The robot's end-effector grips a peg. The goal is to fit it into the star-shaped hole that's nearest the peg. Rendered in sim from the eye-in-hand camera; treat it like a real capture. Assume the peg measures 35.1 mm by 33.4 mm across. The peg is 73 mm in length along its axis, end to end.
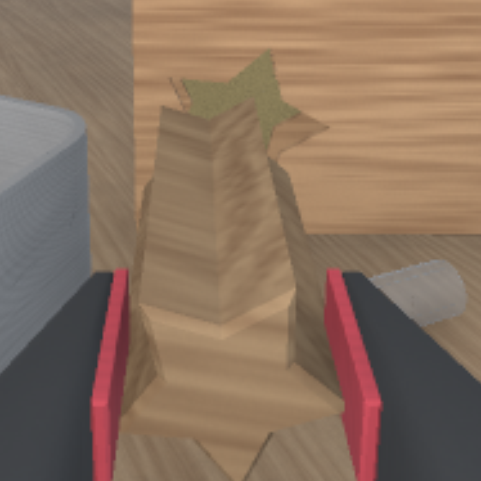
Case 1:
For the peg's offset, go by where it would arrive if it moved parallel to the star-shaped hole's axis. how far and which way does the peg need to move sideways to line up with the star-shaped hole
7.5 mm right
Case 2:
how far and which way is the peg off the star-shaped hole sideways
7.5 mm left
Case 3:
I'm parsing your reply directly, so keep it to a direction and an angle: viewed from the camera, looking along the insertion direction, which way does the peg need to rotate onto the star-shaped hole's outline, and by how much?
counterclockwise 12°
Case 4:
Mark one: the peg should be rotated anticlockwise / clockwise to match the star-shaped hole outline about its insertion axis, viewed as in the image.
anticlockwise
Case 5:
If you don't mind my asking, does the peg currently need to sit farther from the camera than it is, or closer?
closer
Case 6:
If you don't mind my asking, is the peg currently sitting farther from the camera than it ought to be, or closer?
farther
